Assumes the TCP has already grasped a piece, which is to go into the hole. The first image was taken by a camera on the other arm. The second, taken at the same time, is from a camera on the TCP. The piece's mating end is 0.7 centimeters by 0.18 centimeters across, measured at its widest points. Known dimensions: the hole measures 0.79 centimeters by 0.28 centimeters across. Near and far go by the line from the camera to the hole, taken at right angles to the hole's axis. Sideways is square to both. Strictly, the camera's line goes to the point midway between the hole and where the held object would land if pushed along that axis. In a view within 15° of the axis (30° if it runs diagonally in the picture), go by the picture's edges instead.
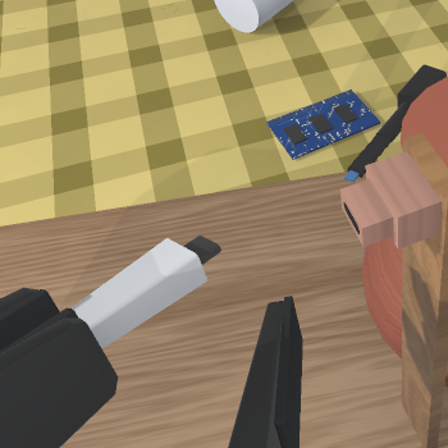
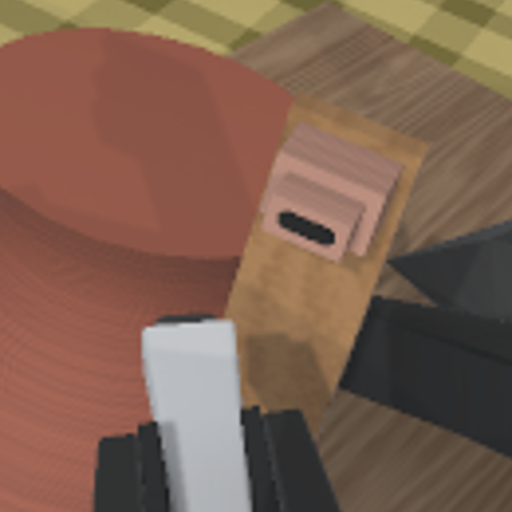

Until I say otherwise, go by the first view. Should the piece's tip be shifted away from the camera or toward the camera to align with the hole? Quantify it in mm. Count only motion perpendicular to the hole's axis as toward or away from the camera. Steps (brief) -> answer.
The first view: tip at (210, 243), hole at (351, 217)
The second view: tip at (185, 320), hole at (306, 228)
Let g be the gap along the axis, d the offset away from the first view's camera, and s the offset downward in the first view
s ≈ -4.4 mm
In the first view it looks 26.4 mm out along the axis: 0.98 g + 0.21 d = 26.4
In the second view it looks 16.1 mm out along the axis: 0.57 g + 0.73 d + 0.38 s = 16.1
Solving: g = 26.1 mm, d = 4.0 mm
Answer: Toward, 4.0 mm
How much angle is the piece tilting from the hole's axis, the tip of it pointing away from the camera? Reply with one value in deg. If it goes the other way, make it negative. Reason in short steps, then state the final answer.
If it were straight, the piece would be seen about 90° from end-on
It's seen about 69° from end-on
Its rear end leans 90 - 69 = 21° toward the camera, so its tip points away from the camera
Answer: 21
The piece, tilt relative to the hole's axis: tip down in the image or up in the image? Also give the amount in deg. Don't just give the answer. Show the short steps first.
Tip at (210, 243)
20 mm back along its center line: (114, 308)
If it were straight, that would be at (99, 281)
The difference has a component of 30.4 px down in the image
At about 5.78 px/mm, that's 30.4 / 5.78 = 5.3 mm
Its rear end leans asin(5.3 / 20) = 15° that way, so its tip points up in the image
Answer: Up, 15°
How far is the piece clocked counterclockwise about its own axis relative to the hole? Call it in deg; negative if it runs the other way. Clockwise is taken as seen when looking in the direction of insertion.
17
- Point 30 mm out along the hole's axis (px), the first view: (196, 273)
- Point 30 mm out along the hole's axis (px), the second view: (221, 359)
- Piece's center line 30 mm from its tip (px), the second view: (210, 496)
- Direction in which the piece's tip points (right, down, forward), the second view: [-0.10, -0.47, 0.87]
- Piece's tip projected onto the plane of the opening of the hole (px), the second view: (261, 211)
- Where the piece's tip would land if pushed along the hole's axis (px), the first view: (339, 198)
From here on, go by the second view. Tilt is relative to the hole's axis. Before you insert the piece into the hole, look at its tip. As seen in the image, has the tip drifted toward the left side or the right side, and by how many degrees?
The left side, 23 degrees
